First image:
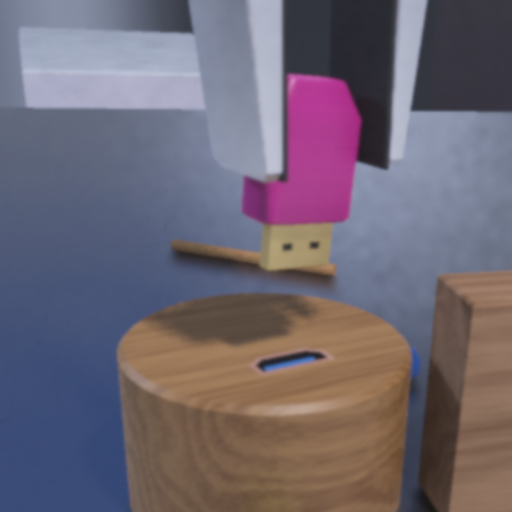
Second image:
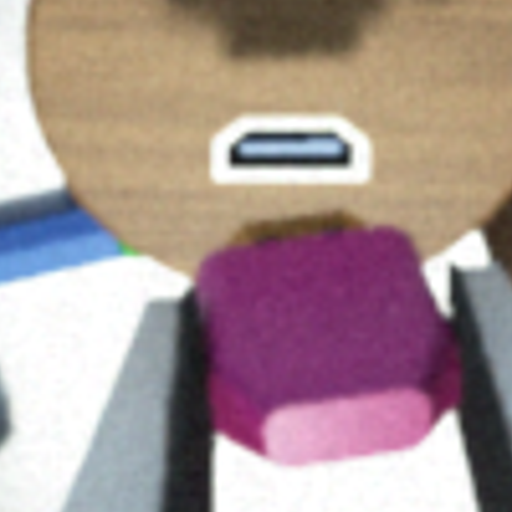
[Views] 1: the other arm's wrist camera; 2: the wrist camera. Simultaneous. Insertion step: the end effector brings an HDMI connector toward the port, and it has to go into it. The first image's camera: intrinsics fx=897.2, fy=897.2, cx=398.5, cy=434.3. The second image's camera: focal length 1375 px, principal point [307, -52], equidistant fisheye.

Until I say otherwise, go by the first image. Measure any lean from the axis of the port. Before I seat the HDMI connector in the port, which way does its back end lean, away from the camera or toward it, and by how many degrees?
Away from the camera, by 2.9 degrees.

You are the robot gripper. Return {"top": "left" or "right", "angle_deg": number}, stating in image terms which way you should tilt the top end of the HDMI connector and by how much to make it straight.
{"top": "left", "angle_deg": 4.5}

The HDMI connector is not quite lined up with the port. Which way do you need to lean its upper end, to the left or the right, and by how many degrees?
To the left, 4.5°
